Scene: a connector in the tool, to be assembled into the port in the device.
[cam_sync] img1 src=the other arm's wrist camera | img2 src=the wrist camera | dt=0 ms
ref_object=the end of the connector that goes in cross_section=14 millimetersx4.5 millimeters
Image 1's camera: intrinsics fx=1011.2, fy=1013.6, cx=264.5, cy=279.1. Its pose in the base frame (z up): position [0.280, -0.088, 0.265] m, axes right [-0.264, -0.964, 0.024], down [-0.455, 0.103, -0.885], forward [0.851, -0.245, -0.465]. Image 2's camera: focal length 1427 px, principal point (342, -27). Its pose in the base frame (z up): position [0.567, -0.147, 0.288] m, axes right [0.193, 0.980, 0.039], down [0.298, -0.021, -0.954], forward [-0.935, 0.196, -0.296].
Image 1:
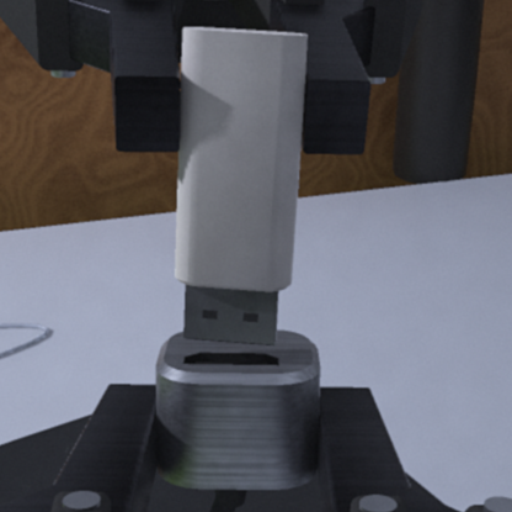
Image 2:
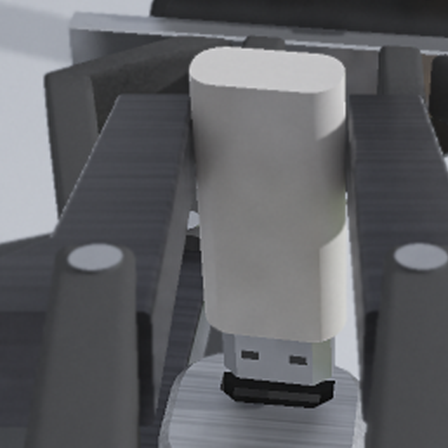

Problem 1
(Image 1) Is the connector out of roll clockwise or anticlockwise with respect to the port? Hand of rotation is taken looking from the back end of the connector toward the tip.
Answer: clockwise
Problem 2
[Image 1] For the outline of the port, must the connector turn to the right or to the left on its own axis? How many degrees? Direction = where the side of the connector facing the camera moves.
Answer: right, 4 deg
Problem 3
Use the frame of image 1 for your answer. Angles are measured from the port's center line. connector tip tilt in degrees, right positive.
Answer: -2
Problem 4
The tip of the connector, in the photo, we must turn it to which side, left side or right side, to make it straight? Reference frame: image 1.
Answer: right
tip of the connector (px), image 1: (230, 337)
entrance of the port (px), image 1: (231, 358)
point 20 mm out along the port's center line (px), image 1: (232, 232)
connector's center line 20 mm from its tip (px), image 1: (236, 210)
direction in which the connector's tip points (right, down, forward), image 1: [-0.05, 0.96, 0.28]
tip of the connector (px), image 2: (278, 370)
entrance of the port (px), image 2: (276, 390)
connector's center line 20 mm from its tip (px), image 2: (273, 248)
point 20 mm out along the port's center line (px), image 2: (278, 270)
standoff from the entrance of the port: 3 mm
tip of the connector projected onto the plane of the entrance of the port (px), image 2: (278, 390)
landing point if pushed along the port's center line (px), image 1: (230, 358)
